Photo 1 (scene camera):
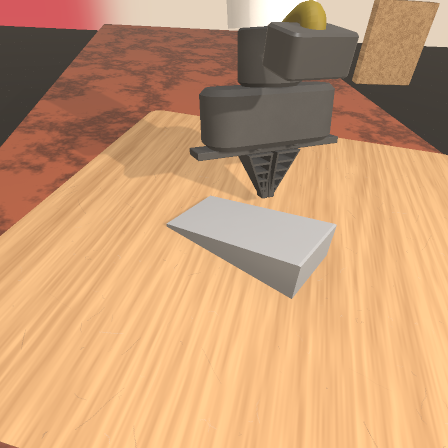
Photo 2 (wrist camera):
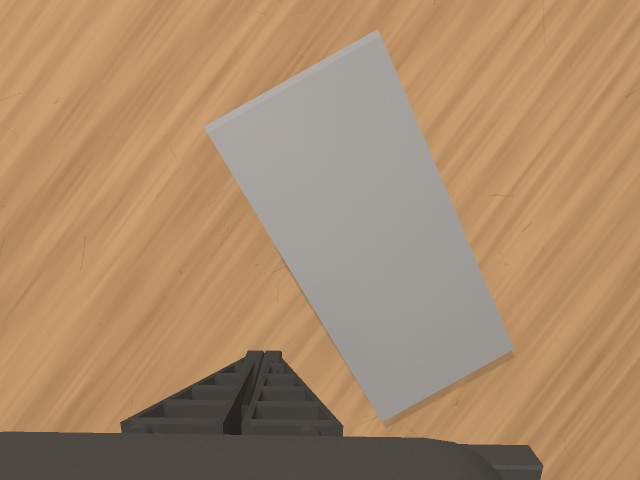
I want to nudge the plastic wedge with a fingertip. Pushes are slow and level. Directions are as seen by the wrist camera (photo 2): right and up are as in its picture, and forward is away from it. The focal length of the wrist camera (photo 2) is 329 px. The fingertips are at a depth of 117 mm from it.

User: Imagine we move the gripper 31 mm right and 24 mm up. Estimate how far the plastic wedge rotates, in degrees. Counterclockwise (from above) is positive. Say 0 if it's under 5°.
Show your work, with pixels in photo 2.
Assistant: The push goes from (265, 362) to (351, 294).
In photo 2, it goes mostly right.
The center of mass is at (354, 212).
The push's line passes below the center of mass.
Pushing right, below the center of mass, turns it counterclockwise.
Answer: 15
